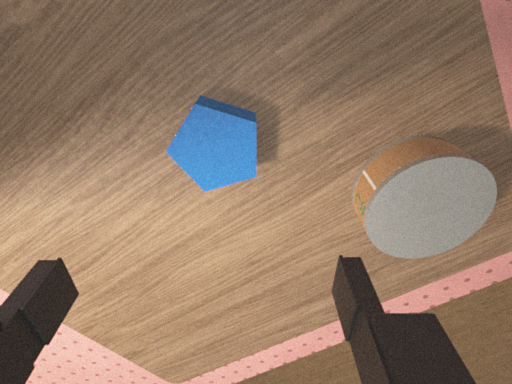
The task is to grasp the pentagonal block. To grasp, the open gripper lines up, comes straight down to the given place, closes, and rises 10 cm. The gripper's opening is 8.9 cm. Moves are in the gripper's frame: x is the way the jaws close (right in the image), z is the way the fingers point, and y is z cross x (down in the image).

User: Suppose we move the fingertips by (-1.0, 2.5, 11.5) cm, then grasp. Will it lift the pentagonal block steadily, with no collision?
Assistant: Yes.

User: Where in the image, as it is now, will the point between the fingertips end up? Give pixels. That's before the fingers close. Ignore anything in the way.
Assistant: (214, 173)
